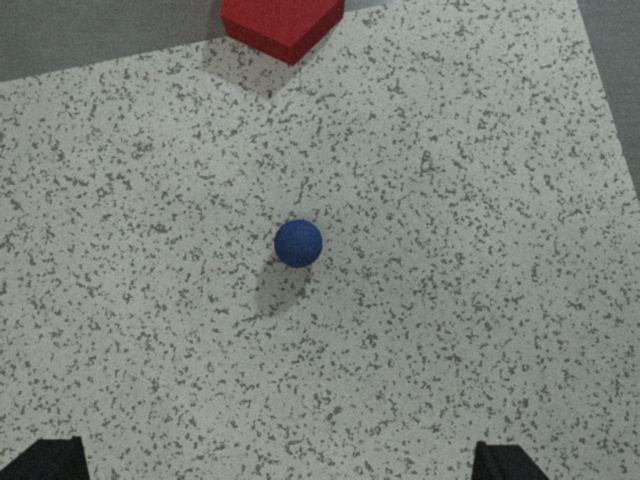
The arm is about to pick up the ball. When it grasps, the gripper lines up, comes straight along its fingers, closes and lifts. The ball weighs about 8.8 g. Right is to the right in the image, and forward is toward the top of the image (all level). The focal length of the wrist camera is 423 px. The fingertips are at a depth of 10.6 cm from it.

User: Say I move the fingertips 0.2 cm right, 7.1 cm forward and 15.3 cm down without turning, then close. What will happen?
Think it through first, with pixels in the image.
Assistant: Open fingertips: (231, 243) and (384, 244)
Their height above the table: 1.3 cm
Way in: clear.
The fingers overlap it by 1.7 cm from their tips.
Width at the pads: 3.0 cm
Once gripped, the pads press on it head-on.
Weight: about 8.8 g
Center of mass: (298, 243)
The pads can hold that.
Answer: It's held firmly, and lifts cleanly.

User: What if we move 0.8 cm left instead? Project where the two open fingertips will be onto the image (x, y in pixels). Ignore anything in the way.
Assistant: (54, 460) and (438, 465)

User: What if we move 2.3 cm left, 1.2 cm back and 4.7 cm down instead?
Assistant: (92, 443) and (360, 446)

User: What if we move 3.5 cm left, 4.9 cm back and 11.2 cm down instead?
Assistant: (135, 472) and (327, 474)

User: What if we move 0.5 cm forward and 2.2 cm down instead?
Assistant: (128, 414) and (445, 418)

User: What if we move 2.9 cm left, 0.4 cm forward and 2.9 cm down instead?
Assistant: (47, 410) and (347, 414)

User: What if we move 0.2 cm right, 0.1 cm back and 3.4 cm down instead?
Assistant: (150, 421) and (441, 424)
